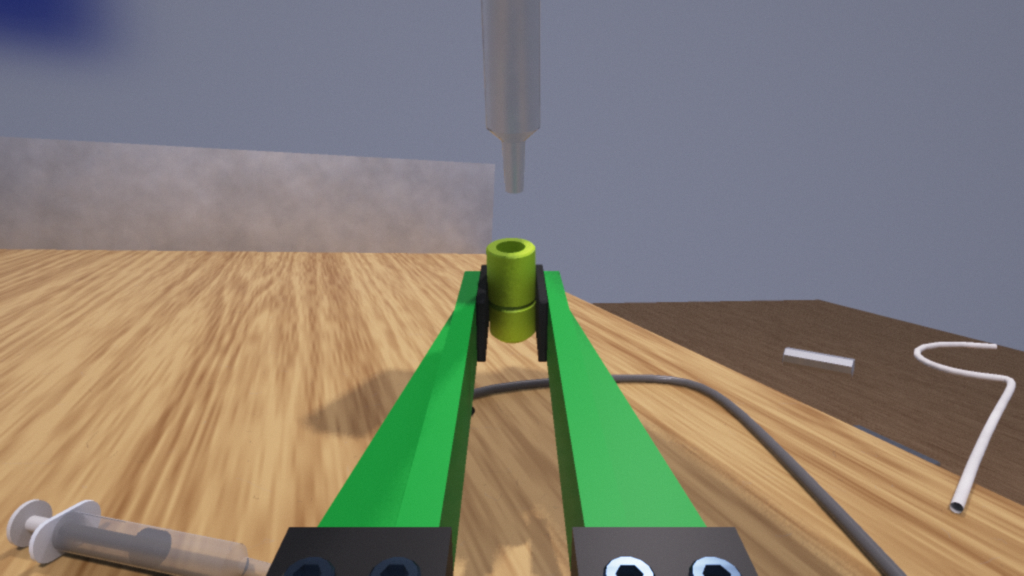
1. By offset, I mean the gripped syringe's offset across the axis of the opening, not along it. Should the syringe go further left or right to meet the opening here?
left
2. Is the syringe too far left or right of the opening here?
right
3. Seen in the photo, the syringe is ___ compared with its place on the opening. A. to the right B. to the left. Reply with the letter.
A
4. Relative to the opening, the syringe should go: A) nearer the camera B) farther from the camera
A
